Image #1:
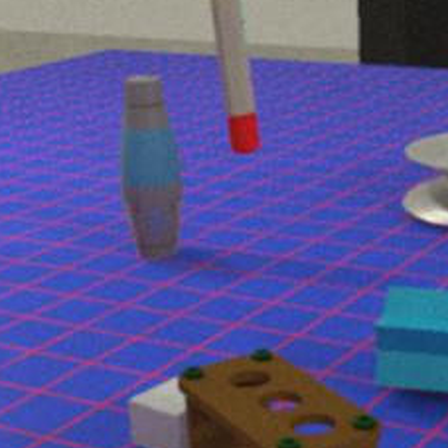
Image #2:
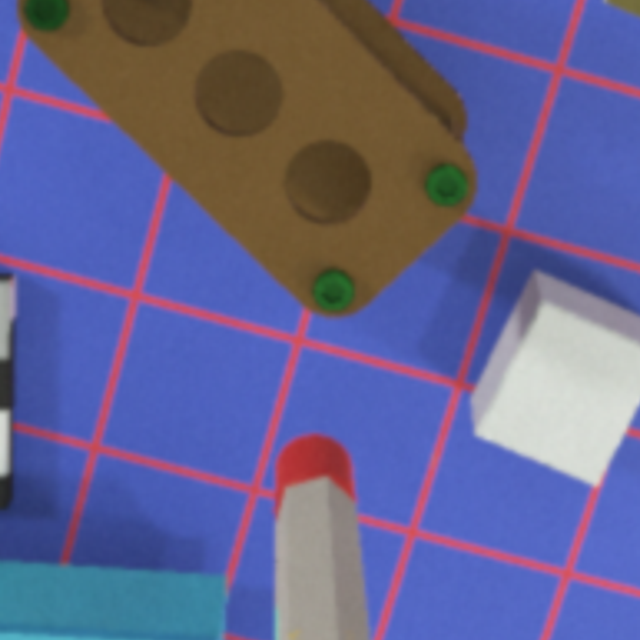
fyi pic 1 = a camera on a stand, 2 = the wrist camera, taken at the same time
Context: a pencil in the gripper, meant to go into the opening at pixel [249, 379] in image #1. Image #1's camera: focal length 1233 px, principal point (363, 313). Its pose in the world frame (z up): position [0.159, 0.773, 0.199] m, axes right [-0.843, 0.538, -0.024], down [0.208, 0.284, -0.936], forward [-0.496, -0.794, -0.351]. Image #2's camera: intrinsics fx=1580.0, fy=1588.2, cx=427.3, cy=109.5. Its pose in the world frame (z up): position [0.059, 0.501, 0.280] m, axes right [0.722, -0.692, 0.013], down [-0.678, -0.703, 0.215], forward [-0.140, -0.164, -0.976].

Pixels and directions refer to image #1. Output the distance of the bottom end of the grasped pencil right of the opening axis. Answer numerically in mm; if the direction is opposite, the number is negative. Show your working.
Leading end at (246, 151), opening at (249, 379)
Gap along the axis ≈ 66.5 mm
Pushed straight in, it lands at (258, 360)
Its miss has a component of 9.9 px right
Scale that way ≈ 3.27 px/mm
Offset = 9.9 / 3.27 = 3.0 mm
Answer: 3.0
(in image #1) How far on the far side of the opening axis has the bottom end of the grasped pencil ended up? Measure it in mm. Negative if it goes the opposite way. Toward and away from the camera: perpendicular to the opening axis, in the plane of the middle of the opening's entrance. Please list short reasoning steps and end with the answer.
Image #1: leading end at (246, 151), opening at (249, 379)
Image #2: leading end at (313, 466), opening at (328, 183)
Let g be the gap along the axis, d the offset away from image #1's camera, and s the offset to the right in image #1
s ≈ 3.0 mm
In image #1 it looks 66.7 mm out along the axis: 0.92 g + 0.4 d = 66.7
In image #2 it looks 31.1 mm out along the axis: 0.26 g + 0.85 d + 0.46 s = 31.1
Solving: g = 66.1 mm, d = 14.7 mm
Answer: 14.7
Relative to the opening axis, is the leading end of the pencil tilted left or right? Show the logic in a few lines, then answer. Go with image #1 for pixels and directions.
Leading end at (246, 151)
30 mm back along its center line: (232, 48)
If it were straight, that would be at (240, 48)
The difference has a component of 8.0 px left
At about 3.52 px/mm, that's 8.0 / 3.52 = 2.3 mm
Its back end leans asin(2.3 / 30) = 4° that way, so its leading end points right
Answer: right
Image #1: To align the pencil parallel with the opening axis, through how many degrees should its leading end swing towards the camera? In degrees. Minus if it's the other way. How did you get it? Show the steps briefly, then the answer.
If it were straight, the pencil would be seen about 77° from end-on
It's seen about 78° from end-on
Its back end leans 78 - 77 = 1° farther from the camera, so its leading end points closer to the camera
Answer: -1
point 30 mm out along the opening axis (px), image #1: (243, 285)
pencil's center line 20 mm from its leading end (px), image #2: (317, 553)
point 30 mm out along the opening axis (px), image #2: (317, 242)
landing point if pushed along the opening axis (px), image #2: (338, 275)
